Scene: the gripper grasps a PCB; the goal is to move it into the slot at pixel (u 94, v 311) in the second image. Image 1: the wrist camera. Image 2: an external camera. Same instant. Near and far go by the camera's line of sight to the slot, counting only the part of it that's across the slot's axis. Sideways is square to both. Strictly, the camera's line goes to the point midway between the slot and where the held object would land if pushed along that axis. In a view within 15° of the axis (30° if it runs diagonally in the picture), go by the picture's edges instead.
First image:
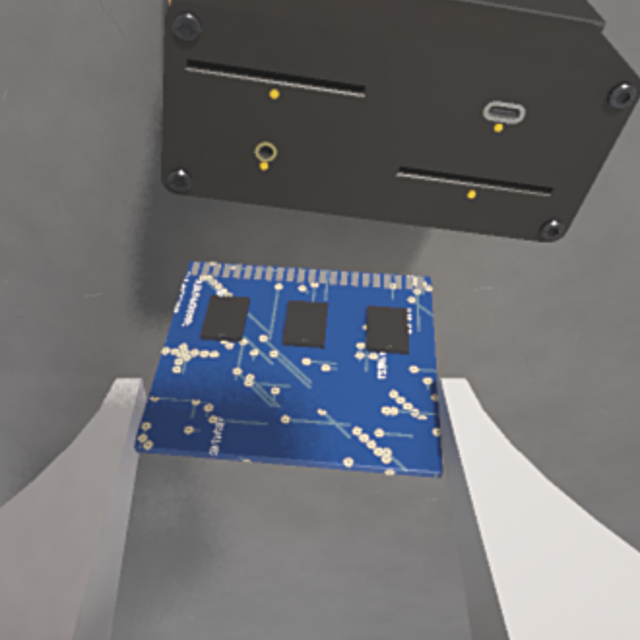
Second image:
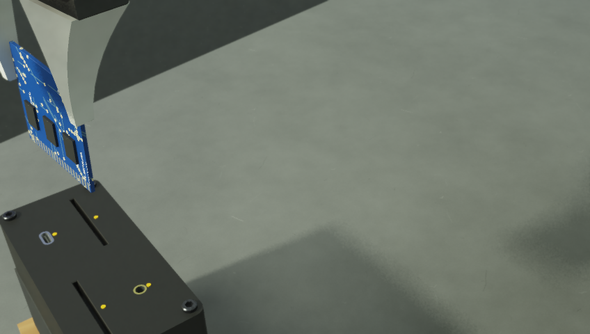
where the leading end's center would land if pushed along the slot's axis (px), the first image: [304, 101]
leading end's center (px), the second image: [61, 163]

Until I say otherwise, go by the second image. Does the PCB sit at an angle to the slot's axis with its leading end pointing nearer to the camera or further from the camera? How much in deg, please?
5 deg further

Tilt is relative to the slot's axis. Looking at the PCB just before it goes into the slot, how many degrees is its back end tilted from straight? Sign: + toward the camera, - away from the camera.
+5°
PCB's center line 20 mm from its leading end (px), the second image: [52, 119]
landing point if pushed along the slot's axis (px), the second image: [98, 295]
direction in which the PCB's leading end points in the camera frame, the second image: [-0.05, 0.79, 0.61]
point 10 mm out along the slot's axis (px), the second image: [89, 294]

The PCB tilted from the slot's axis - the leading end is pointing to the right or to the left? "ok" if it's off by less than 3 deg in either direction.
left

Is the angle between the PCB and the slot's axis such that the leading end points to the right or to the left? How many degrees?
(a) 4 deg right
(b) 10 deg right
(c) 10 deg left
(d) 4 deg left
d
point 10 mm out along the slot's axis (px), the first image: [276, 95]
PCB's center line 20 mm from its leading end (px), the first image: [299, 349]
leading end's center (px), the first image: [309, 271]
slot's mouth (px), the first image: [276, 77]
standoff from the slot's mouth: 70 mm

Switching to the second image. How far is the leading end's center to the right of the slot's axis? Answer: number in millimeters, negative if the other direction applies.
+4

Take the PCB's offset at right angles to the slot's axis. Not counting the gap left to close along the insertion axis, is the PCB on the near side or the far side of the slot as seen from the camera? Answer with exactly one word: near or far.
far

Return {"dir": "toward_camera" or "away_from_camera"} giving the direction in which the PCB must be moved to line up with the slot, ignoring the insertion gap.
{"dir": "toward_camera"}
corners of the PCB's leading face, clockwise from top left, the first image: [192, 260], [428, 276], [427, 282], [193, 267]

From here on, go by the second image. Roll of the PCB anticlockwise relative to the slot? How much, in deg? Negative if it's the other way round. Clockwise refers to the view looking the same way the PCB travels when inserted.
+9
